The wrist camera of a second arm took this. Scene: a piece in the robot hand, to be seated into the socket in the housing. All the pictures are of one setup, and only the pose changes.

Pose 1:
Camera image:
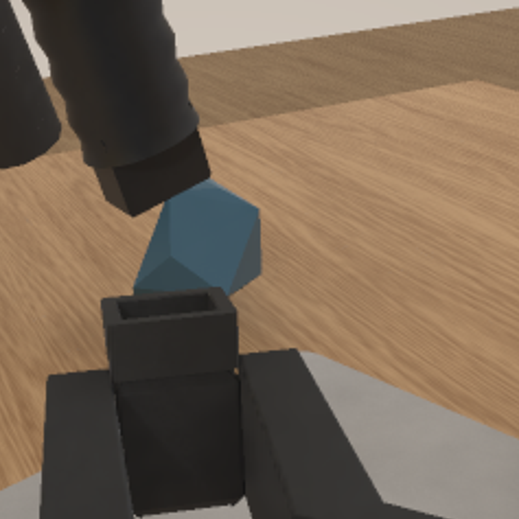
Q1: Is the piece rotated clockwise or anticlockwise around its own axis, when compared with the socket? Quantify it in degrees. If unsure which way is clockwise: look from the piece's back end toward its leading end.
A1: 17 degrees anticlockwise
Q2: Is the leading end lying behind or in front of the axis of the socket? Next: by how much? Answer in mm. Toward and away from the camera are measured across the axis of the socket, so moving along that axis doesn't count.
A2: 4.8 mm in front
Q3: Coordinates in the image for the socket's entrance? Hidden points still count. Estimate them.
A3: (166,304)

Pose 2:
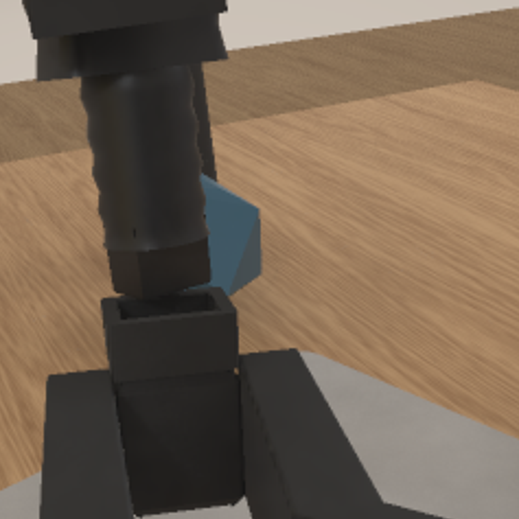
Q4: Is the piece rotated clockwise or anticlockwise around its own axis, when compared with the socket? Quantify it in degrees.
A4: 27 degrees anticlockwise
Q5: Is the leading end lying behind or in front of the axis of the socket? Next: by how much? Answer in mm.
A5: 2.4 mm behind
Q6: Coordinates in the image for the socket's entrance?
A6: (166,304)

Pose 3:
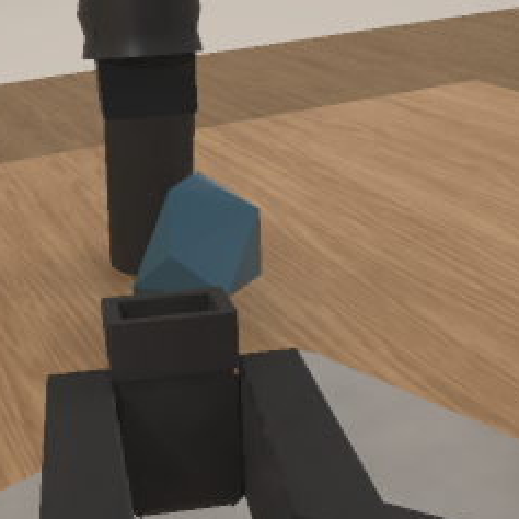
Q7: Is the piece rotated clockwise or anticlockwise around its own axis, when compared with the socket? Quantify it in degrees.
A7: 0 degrees
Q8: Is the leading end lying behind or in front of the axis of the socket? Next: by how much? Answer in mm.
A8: 0.4 mm behind
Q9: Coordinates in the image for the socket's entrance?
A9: (166,304)

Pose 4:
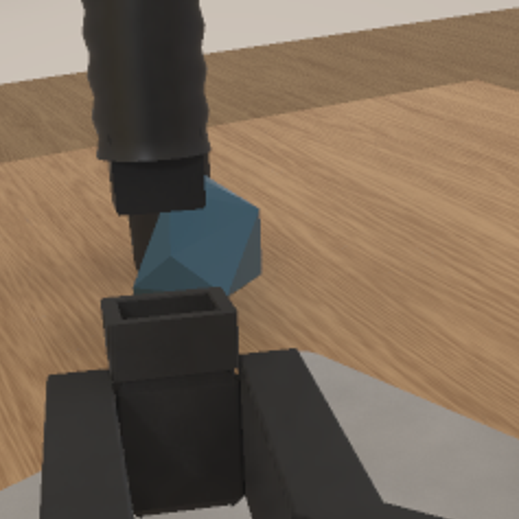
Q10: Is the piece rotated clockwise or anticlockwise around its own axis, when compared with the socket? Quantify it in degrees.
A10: 0 degrees
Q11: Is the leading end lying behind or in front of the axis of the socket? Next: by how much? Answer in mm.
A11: 0.0 mm
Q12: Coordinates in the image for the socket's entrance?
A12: (166,304)

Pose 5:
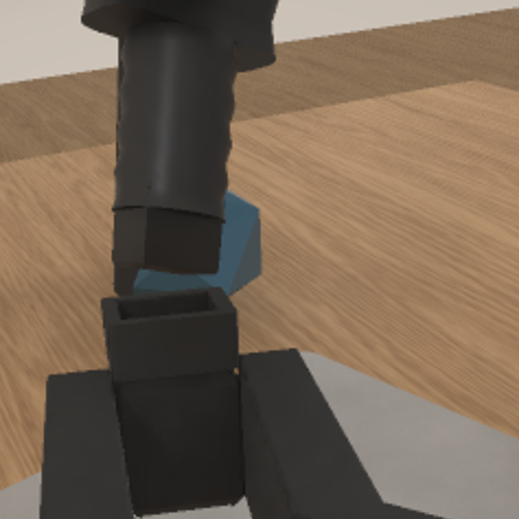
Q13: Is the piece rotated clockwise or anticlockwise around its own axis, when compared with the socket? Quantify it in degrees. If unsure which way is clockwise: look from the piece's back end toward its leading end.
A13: 27 degrees anticlockwise
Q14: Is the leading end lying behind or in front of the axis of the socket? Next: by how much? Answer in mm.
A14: 4.3 mm in front
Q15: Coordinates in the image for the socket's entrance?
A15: (166,304)
